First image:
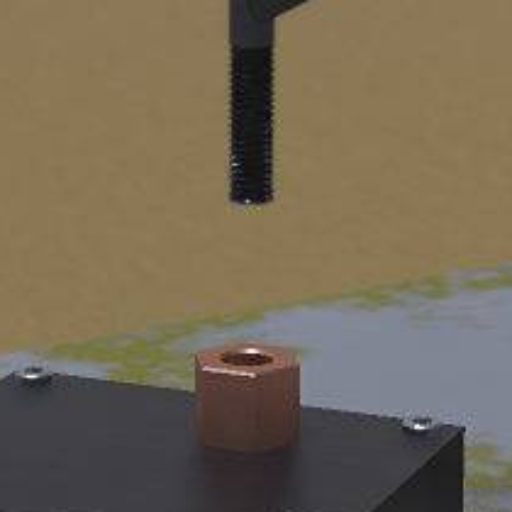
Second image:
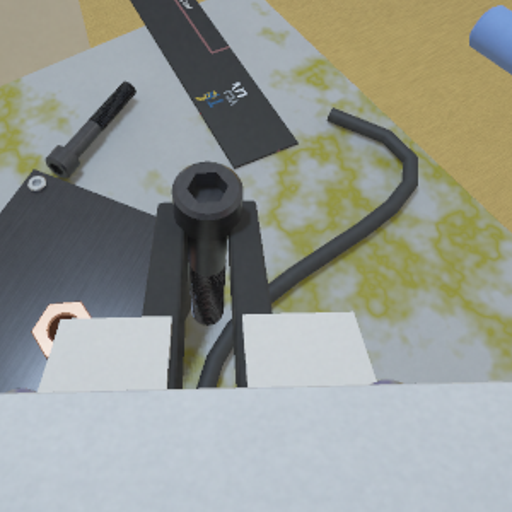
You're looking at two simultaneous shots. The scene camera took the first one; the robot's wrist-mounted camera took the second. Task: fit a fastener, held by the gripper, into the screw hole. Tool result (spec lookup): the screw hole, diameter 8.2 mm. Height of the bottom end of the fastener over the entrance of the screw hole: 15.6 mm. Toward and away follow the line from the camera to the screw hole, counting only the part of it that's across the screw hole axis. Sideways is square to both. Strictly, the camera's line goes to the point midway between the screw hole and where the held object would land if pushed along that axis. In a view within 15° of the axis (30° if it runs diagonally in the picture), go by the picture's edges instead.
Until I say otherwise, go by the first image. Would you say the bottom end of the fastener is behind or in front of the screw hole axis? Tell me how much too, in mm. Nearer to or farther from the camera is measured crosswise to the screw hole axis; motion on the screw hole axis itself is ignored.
Behind, 39.5 mm
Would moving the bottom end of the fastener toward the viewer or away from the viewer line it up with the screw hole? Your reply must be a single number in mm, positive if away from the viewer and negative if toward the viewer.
-39.5
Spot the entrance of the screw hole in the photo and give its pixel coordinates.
[247, 357]
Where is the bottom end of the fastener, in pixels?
[251, 200]
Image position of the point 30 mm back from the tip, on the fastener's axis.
[251, 24]
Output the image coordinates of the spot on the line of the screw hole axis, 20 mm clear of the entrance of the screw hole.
[248, 235]
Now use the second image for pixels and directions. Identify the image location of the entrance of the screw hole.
[63, 328]
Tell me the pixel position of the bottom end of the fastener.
[207, 311]
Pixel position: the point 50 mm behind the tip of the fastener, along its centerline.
[207, 197]
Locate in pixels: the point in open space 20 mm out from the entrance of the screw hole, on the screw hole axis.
[44, 297]
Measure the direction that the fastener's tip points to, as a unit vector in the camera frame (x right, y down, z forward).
[0.00, 0.55, 0.84]
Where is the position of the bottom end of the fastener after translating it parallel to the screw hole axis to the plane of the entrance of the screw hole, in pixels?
[209, 334]
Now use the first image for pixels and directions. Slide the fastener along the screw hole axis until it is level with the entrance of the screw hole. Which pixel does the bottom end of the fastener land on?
[250, 289]
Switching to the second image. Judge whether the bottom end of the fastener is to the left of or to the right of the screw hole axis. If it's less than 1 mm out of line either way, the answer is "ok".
Right
